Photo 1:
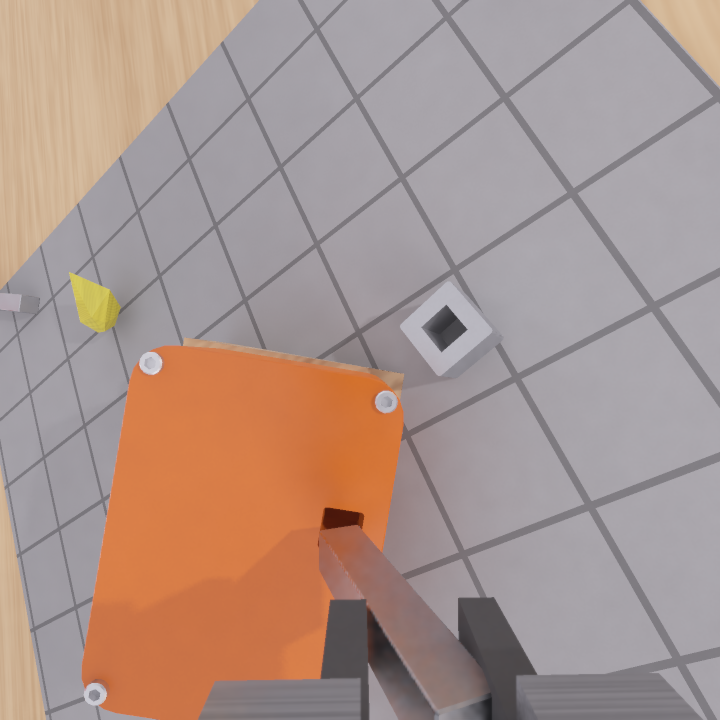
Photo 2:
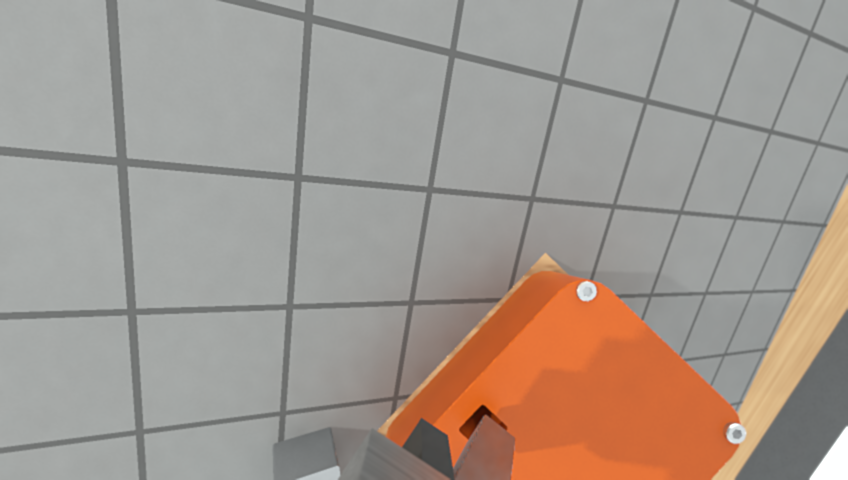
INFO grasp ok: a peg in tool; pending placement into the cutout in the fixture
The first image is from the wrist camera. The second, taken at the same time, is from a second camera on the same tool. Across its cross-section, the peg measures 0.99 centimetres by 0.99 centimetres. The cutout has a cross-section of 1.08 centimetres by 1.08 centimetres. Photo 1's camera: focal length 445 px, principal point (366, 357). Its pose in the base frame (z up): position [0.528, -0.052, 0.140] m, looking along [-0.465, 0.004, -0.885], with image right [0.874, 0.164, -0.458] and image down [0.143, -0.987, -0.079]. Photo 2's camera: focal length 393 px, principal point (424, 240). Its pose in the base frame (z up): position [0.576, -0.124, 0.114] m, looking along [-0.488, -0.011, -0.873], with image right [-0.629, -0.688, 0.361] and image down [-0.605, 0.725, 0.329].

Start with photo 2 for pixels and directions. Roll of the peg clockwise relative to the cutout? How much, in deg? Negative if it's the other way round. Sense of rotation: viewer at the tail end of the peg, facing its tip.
-10

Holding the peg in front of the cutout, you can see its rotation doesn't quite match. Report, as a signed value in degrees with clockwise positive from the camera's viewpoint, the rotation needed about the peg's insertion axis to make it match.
+10 degrees

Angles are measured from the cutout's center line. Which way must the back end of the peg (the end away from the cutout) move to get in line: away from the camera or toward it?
Away from the camera

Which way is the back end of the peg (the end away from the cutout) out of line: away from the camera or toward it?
Toward it

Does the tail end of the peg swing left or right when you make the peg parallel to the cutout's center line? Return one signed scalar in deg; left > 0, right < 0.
-10

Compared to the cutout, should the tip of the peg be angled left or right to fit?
Left.

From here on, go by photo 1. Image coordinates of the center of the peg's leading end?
(338, 547)

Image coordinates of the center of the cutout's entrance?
(340, 530)

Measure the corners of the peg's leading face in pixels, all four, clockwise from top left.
(318, 530), (358, 524), (358, 564), (318, 571)

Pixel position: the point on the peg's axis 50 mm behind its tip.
(447, 705)

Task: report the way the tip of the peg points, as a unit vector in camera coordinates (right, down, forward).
[-0.35, -0.03, 0.94]

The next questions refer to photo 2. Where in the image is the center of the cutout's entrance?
(483, 429)

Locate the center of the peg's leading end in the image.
(490, 441)

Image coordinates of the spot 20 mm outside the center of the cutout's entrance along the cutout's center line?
(497, 468)

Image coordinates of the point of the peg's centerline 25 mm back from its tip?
(480, 472)

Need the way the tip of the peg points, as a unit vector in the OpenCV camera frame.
[0.25, 0.22, 0.94]

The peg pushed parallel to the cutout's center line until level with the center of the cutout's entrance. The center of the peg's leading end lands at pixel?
(485, 426)

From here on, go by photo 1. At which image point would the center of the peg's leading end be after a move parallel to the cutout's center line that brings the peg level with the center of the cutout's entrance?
(340, 533)
